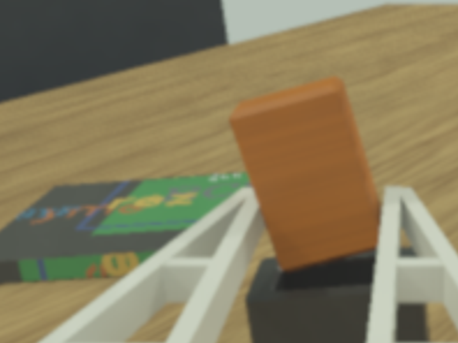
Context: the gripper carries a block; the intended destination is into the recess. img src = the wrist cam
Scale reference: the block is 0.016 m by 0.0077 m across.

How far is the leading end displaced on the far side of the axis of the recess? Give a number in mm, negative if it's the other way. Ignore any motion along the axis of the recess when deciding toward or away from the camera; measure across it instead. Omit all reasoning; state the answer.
+2
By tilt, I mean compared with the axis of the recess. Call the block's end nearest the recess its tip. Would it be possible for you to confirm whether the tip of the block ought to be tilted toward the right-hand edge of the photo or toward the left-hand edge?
It ought to be tilted toward the left-hand edge.
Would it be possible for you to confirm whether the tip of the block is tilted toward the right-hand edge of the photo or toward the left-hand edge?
It is tilted toward the right-hand edge.
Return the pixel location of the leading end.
(336, 253)
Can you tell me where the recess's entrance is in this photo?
(337, 272)
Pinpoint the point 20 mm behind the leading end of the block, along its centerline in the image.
(295, 126)
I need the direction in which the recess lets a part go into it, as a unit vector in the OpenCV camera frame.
[0.08, 0.94, 0.33]
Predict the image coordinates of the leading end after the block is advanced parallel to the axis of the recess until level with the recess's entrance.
(338, 268)
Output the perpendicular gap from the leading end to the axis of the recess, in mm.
2 mm
